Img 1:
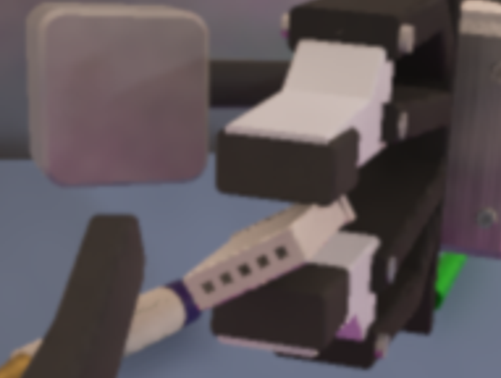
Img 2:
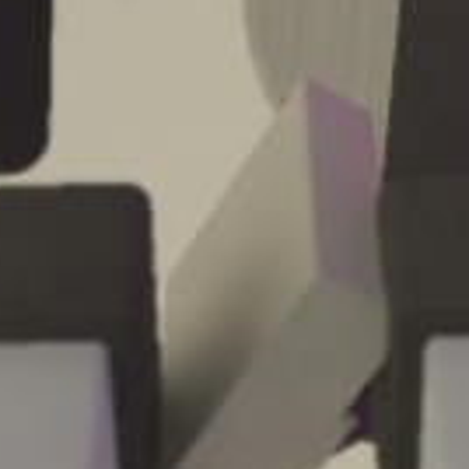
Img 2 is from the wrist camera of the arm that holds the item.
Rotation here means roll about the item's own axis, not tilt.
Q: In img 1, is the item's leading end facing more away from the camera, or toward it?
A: Toward
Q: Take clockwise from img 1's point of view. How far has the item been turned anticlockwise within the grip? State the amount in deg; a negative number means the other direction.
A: 32
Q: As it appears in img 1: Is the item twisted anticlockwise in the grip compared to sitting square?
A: Yes
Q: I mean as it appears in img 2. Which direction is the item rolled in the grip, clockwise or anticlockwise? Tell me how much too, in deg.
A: Clockwise, 32°
